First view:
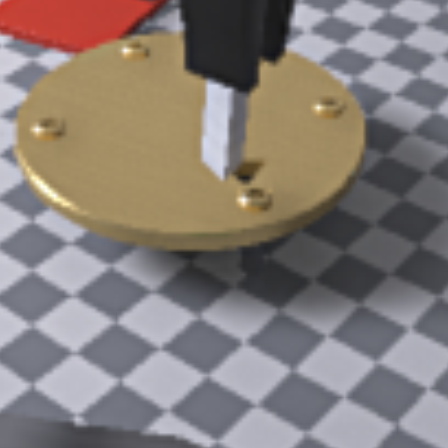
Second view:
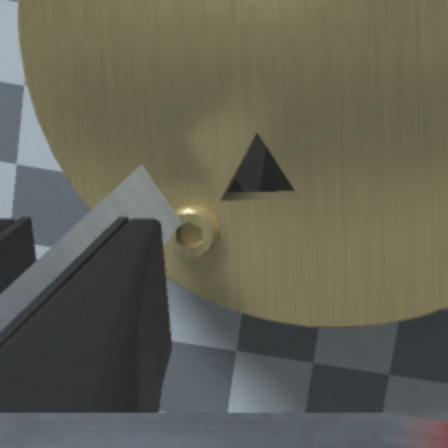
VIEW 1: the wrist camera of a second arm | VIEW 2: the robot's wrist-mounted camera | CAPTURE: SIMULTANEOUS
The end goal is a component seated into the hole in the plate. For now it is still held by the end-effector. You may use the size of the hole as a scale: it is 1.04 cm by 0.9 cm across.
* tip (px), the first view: (222, 167)
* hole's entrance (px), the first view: (244, 169)
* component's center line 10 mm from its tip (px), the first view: (226, 125)
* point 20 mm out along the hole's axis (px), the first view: (247, 90)
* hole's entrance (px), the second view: (259, 177)
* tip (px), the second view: (144, 203)
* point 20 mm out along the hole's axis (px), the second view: (221, 223)
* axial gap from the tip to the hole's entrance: 8.7 mm
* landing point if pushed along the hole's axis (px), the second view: (166, 184)
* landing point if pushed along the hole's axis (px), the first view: (221, 201)
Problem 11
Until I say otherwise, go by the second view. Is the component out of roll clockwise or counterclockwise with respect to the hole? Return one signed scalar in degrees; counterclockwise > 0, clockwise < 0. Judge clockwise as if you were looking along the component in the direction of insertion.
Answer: 0
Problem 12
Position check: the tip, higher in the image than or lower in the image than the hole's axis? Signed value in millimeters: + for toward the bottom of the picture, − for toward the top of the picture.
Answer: 0.9
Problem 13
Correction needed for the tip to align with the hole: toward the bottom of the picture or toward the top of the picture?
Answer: up
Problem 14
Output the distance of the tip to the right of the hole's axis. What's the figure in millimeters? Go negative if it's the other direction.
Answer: -11.9
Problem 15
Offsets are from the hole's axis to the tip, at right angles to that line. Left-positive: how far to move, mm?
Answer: -11.9 mm
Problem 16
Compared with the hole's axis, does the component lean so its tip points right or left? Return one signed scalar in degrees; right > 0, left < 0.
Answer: -2
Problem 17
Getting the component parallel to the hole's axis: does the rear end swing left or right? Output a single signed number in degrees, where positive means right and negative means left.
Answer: -2
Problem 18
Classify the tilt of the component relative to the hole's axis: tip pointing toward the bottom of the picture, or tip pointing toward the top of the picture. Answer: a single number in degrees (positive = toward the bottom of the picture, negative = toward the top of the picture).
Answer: -2
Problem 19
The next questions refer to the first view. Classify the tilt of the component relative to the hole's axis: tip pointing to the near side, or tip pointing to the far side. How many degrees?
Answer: 1 degree to the near side
